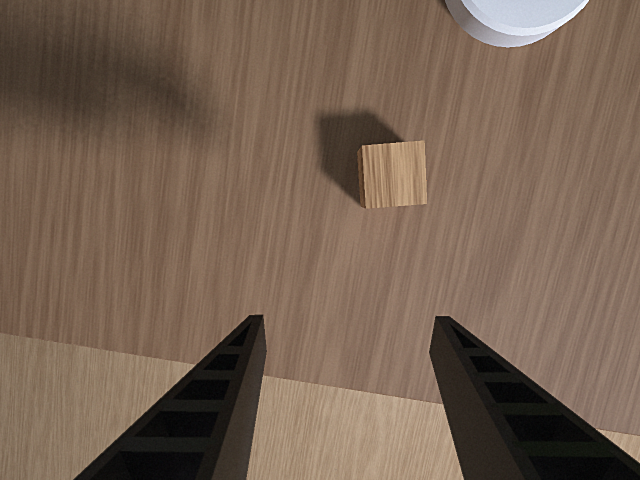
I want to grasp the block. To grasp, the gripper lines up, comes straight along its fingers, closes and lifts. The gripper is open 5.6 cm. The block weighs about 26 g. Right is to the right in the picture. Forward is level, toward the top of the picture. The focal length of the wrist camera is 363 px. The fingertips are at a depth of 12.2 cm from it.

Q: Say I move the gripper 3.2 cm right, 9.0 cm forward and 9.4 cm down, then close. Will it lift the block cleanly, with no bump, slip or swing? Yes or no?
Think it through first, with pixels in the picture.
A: Open fingertips: (347, 115) and (447, 115)
Their height above the table: 3.5 cm
Way in: clear.
Between the pads: nothing. They close 0.5 cm to the side of it.
Answer: No

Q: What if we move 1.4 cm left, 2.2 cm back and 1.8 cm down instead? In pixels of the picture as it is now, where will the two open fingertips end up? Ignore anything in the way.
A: (238, 369) and (380, 371)

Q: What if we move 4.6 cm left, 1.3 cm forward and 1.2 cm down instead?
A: (145, 286) and (297, 287)
